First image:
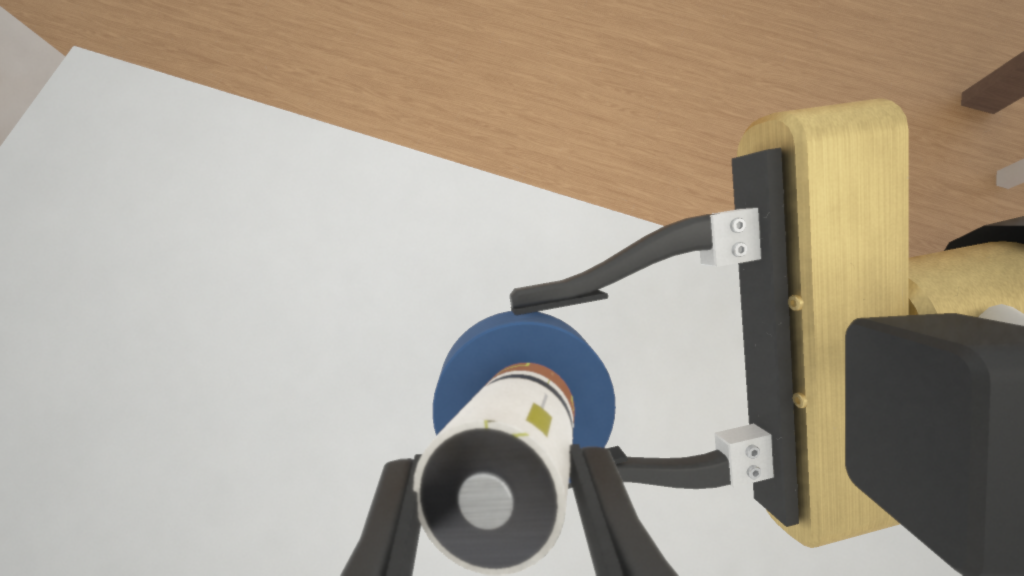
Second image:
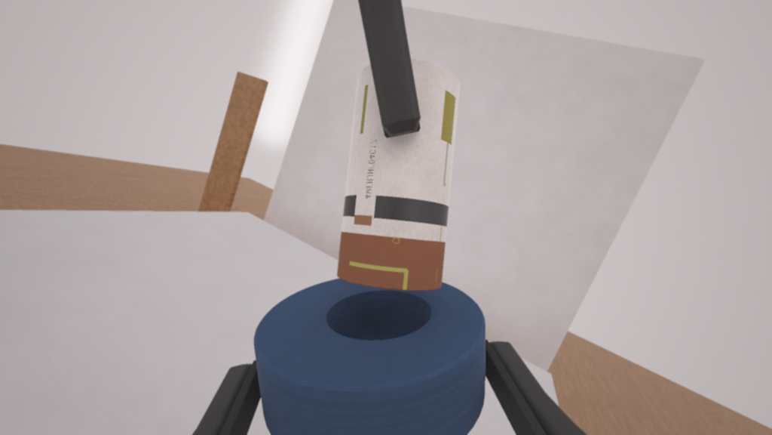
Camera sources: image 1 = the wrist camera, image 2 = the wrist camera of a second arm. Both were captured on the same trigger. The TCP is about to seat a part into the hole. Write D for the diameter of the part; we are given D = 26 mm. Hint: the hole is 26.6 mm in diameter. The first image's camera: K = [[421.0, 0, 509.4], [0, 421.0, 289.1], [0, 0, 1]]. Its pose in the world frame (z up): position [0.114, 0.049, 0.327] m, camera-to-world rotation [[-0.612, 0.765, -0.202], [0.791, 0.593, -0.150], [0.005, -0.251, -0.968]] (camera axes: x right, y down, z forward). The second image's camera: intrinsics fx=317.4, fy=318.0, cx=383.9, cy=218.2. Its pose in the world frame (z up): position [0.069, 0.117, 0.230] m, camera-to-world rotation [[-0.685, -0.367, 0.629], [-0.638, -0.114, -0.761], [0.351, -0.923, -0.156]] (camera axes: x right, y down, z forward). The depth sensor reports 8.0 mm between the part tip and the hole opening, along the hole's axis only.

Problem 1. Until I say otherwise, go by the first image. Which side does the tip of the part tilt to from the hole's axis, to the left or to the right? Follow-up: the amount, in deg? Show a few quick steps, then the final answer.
Tip at (527, 408)
50 mm back along its center line: (486, 498)
If it were straight, that would be at (556, 540)
The difference has a component of 60.2 px to the left
At about 6.08 px/mm, that's 60.2 / 6.08 = 9.9 mm
Its back end leans asin(9.9 / 50) = 11° that way, so its tip points to the right
Answer: Right, 11°
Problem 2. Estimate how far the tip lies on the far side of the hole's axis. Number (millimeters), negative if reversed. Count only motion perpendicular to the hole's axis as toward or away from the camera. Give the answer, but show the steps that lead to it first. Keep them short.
The first image: tip at (527, 408), hole at (525, 406)
The second image: tip at (388, 280), hole at (378, 311)
Let g be the gap along the axis, d the offset away from the first image's camera, and s the offset to the right in the first image
s ≈ 0.4 mm
In the first image it looks 0.7 mm out along the axis: 0.42 g + 0.91 d = 0.7
In the second image it looks 7.1 mm out along the axis: 0.9 g - 0.04 d - 0.44 s = 7.1
Solving: g = 8.0 mm, d = -2.9 mm
Answer: -2.9
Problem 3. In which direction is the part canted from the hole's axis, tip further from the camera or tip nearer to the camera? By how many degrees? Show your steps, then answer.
Tip at (527, 408)
50 mm back along its center line: (486, 498)
If it were straight, that would be at (556, 540)
The difference has a component of 48.3 px nearer to the camera
At about 5.46 px/mm, that's 48.3 / 5.46 = 8.8 mm
Its back end leans asin(8.8 / 50) = 10° that way, so its tip points further from the camera
Answer: Further, 10°
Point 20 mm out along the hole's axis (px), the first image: (533, 439)
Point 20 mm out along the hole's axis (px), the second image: (374, 234)
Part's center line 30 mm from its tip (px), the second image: (400, 161)
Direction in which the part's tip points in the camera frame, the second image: [-0.10, 0.99, -0.04]
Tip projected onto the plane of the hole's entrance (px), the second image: (390, 310)
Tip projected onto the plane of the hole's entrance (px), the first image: (525, 396)
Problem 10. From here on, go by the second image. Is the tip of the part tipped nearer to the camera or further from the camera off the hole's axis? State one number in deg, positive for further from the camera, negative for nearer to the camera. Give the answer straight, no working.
-13
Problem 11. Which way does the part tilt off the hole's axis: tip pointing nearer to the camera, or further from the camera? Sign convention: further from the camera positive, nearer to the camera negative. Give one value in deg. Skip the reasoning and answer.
-13
